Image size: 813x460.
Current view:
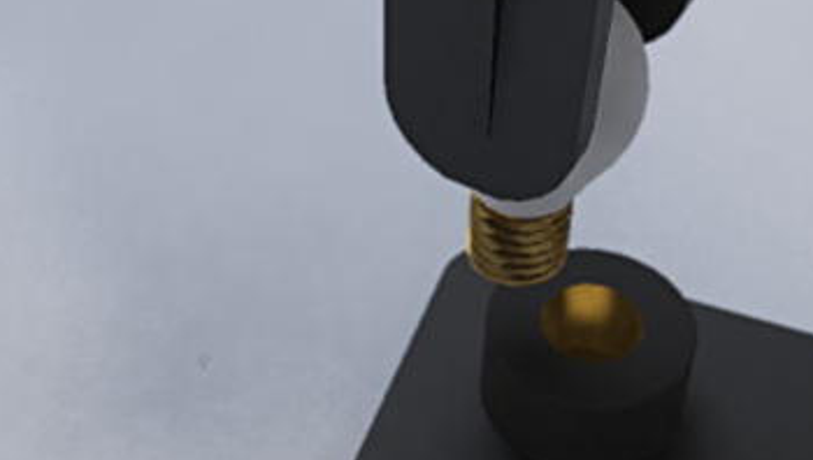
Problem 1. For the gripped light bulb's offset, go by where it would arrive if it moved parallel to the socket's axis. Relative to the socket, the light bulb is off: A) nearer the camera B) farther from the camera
A
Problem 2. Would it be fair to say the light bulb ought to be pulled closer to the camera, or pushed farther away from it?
pushed
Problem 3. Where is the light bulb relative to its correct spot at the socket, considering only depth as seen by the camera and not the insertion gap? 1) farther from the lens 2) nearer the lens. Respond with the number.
2
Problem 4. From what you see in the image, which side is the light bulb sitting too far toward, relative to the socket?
The left
